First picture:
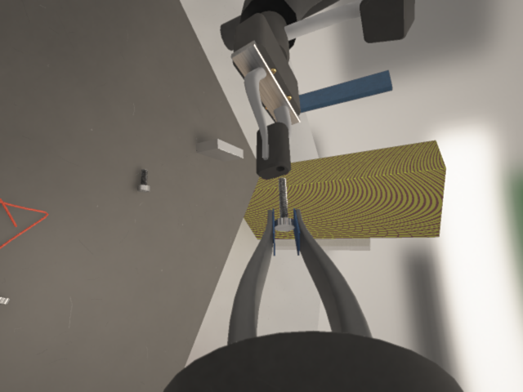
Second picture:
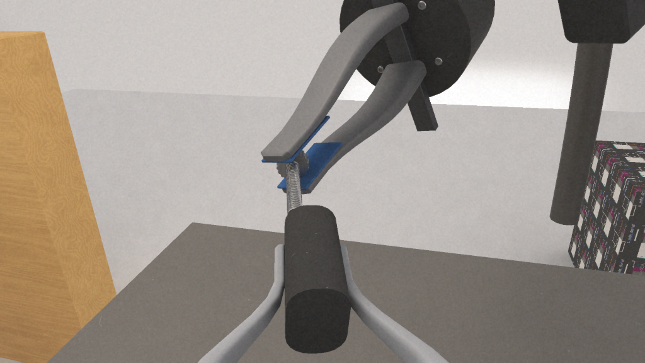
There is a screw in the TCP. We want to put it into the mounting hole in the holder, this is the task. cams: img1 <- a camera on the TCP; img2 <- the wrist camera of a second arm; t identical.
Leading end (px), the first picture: (282, 179)
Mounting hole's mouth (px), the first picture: (280, 168)
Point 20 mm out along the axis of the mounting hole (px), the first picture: (281, 191)
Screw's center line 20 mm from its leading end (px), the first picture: (283, 202)
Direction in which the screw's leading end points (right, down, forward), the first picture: [0.00, -0.88, 0.48]
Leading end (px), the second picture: (295, 214)
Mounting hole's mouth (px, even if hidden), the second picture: (316, 217)
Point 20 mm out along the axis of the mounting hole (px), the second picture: (312, 187)
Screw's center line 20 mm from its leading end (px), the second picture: (293, 185)
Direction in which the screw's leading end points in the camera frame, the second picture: [0.08, 0.53, -0.85]
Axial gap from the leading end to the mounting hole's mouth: 5 mm
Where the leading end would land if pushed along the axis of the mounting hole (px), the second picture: (295, 222)
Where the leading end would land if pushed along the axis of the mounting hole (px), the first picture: (281, 174)
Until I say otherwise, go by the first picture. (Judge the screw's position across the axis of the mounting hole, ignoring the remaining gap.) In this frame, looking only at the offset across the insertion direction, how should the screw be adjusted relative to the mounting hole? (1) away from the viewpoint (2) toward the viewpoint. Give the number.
2
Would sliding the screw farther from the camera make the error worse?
Yes
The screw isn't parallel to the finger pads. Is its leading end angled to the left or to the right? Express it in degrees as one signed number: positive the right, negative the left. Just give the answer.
0.0
